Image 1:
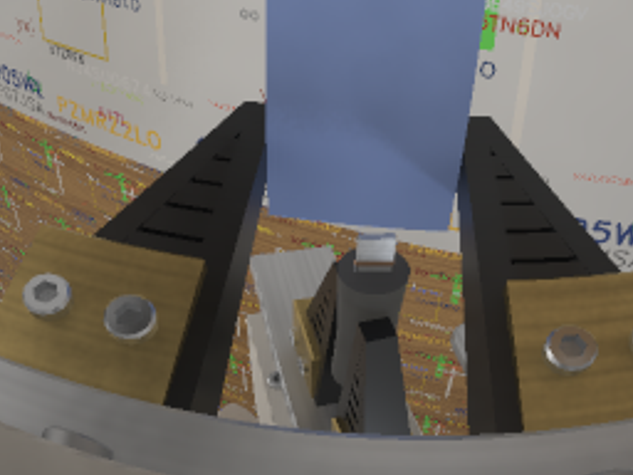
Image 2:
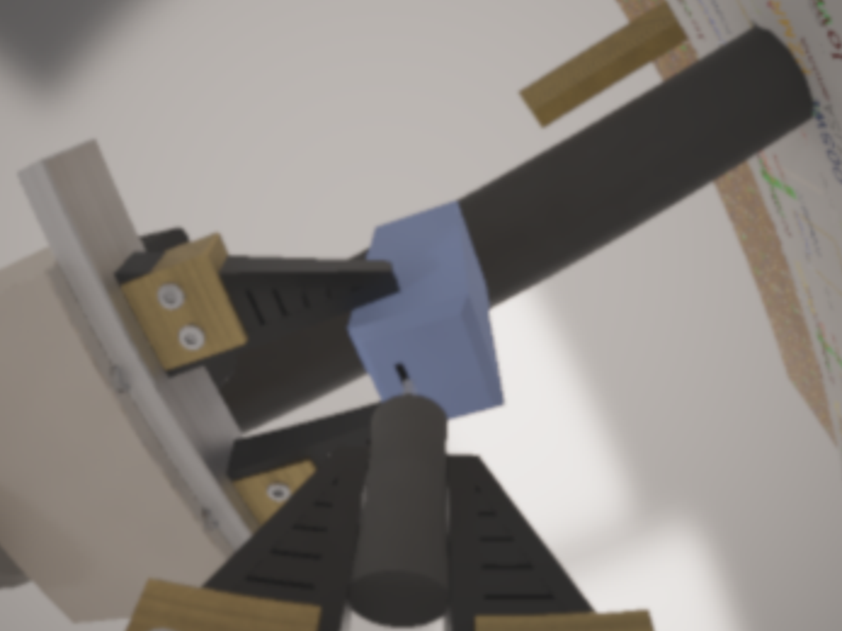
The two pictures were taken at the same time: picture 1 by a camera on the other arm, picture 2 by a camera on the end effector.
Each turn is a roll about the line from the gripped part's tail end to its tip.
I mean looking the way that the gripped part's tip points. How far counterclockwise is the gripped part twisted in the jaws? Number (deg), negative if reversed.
+14
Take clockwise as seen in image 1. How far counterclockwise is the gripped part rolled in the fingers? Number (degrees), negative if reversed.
-14
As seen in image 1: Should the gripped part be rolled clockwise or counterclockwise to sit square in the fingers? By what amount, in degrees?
Counterclockwise, 14 degrees
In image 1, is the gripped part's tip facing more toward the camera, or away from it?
Toward
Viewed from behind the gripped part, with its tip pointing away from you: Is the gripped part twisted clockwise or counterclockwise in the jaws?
Counterclockwise
